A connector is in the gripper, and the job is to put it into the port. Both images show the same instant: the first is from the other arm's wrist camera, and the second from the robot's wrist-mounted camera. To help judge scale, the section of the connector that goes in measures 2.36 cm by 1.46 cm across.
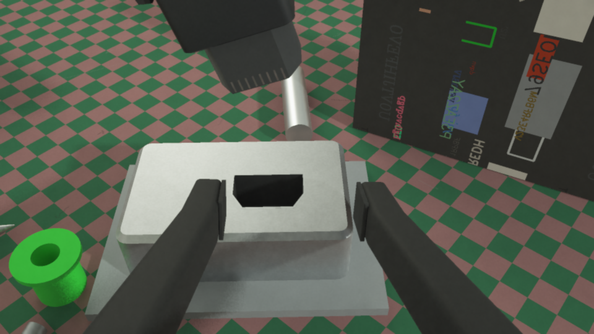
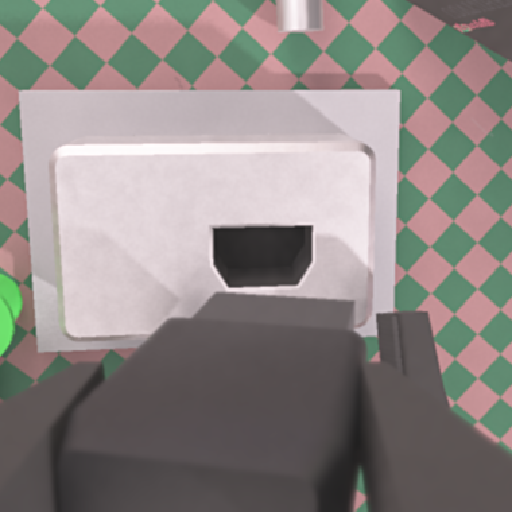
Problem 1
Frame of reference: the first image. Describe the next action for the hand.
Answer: Swing the connector's tail end 18° right, pivoting on its tip. Then slide it straight in.
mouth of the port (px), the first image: [268, 190]
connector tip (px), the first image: [261, 71]
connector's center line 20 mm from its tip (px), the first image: [234, 9]
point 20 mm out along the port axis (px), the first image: [265, 147]
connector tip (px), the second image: [284, 336]
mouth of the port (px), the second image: [263, 256]
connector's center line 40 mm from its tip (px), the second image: [209, 484]
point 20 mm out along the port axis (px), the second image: [269, 283]
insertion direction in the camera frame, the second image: [-0.12, -0.18, 0.98]
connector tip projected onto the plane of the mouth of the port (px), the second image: [264, 256]
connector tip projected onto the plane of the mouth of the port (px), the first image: [268, 190]
